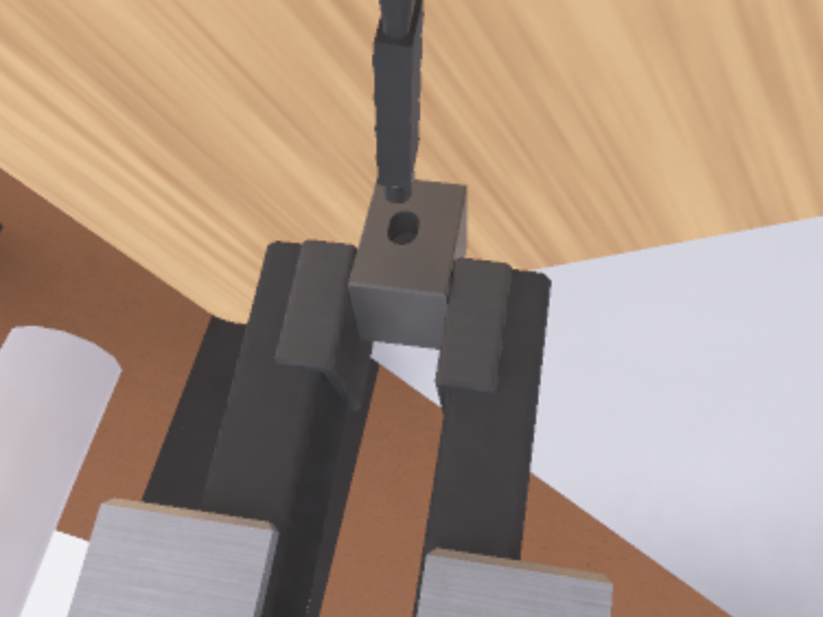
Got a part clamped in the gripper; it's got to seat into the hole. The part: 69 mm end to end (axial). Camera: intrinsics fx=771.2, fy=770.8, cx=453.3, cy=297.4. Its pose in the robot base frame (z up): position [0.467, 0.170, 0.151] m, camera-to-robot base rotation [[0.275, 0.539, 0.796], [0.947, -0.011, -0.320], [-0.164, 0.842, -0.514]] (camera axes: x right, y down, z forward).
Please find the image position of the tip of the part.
(398, 187)

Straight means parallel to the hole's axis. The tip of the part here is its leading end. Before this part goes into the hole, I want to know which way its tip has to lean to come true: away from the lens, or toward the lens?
Toward the lens

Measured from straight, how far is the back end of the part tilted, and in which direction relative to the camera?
2°, toward the camera

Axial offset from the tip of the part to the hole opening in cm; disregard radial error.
0.9 cm

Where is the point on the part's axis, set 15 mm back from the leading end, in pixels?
(398, 108)

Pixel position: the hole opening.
(403, 227)

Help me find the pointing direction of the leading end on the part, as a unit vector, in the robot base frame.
[0.94, -0.34, 0.00]

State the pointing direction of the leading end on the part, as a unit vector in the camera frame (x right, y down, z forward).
[-0.06, 0.51, 0.86]

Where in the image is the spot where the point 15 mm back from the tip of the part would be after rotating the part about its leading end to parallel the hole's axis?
(389, 105)

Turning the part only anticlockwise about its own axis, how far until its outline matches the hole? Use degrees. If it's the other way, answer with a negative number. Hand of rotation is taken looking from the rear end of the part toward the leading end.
-2

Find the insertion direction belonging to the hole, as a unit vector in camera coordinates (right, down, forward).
[0.01, 0.53, 0.85]

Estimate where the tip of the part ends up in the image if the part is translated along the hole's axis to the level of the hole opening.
(403, 227)

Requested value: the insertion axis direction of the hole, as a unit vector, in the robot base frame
[0.96, -0.26, 0.01]

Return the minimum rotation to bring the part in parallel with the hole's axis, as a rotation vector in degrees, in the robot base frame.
[0, -1, 5]

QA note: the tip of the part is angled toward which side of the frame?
Left

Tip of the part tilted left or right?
Left

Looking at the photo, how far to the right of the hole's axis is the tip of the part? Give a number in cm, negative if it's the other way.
0.0

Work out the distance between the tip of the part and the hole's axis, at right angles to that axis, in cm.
0.0
